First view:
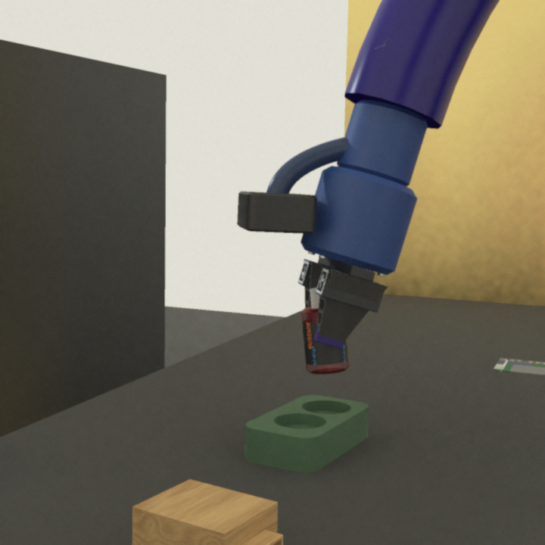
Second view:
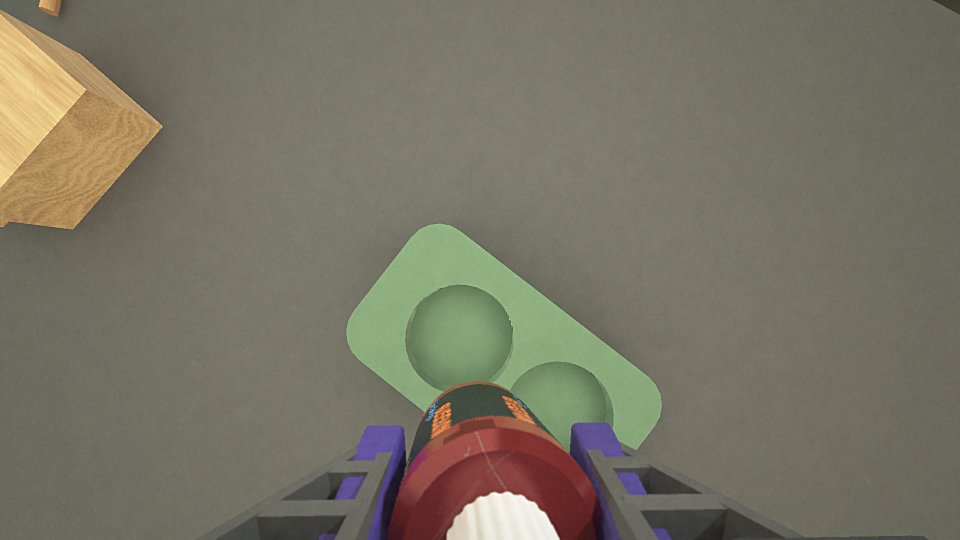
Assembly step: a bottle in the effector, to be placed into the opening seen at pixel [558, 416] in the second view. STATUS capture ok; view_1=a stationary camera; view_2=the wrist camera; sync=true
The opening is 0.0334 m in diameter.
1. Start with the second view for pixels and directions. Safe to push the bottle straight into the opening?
Not yet. Swing the bottle's tail end 7° left and 4° farther from the camera, pivoting on its leading end. Move the bottle 22.0 mm right and 10.6 mm farther from the camera. Then slide it straight in.

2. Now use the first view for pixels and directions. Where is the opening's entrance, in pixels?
(326,407)

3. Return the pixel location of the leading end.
(327,371)

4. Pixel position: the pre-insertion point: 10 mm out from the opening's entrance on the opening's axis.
(326,392)

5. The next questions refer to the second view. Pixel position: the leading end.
(476,442)

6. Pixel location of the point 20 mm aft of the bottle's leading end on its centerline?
(484,478)

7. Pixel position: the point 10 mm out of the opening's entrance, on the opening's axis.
(565,429)

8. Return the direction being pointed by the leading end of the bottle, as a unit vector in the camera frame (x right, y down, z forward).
[-0.08, 0.13, 0.99]

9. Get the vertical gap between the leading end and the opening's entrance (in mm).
30.4

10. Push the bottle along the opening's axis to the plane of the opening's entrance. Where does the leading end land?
(479,399)

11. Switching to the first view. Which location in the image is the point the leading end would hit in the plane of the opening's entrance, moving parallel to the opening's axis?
(326,417)

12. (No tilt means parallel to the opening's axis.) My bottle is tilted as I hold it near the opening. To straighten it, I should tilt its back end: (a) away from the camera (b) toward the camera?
b

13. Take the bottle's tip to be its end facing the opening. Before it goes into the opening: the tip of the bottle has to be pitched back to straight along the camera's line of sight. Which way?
Away from the lens
